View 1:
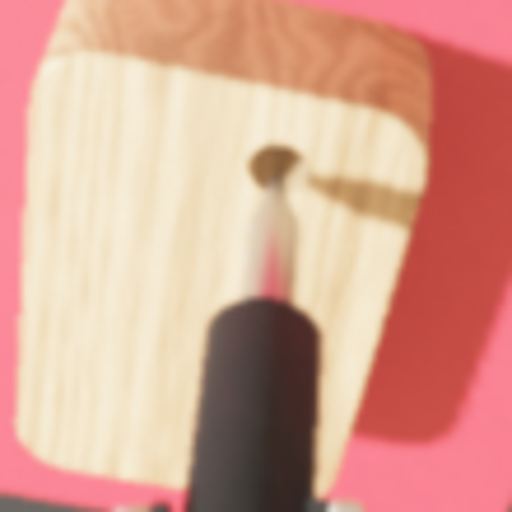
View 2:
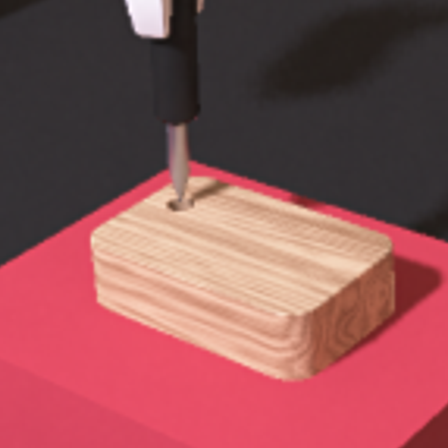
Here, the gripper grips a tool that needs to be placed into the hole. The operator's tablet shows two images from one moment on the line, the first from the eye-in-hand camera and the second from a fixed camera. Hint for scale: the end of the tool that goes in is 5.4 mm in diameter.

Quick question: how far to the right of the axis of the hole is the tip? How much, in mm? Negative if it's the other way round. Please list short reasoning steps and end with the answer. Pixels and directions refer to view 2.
Tip at (180, 201), hole at (180, 204)
Gap along the axis ≈ 1.1 mm
Pushed straight in, it lands at (181, 204)
Its miss has a component of 0.8 px right
Scale that way ≈ 3.99 px/mm
Offset = 0.8 / 3.99 = 0.2 mm
Final answer: 0.2

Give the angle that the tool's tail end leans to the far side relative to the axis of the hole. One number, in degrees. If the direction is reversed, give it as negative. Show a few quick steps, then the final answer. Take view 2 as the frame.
If it were straight, the tool would be seen about 62° from end-on
It's seen about 64° from end-on
Its tail end leans 64 - 62 = 2° to the far side, so its tip points to the near side
Final answer: 2

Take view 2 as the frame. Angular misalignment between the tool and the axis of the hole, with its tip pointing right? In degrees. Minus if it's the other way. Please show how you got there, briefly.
Tip at (180, 201)
50 mm back along its center line: (172, 11)
If it were straight, that would be at (164, 13)
The difference has a component of 7.7 px right
At about 4.21 px/mm, that's 7.7 / 4.21 = 1.8 mm
Its tail end leans asin(1.8 / 50) = 2° that way, so its tip points left
Final answer: -2
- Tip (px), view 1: (278, 177)
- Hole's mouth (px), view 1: (279, 169)
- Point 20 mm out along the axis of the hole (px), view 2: (174, 132)
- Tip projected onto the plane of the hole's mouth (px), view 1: (279, 171)

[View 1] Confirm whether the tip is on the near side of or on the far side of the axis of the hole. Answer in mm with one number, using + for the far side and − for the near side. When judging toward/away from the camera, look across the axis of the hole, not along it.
0.2
